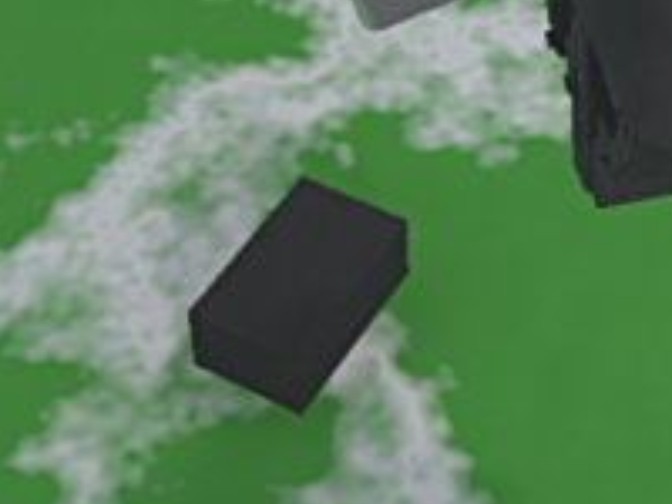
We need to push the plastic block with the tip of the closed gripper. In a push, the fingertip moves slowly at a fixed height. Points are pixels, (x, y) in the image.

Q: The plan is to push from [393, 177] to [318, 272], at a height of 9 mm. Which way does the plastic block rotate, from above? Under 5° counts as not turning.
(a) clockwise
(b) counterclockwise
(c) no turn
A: c

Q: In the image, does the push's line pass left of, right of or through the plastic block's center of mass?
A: Through it

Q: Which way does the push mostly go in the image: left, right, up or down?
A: down
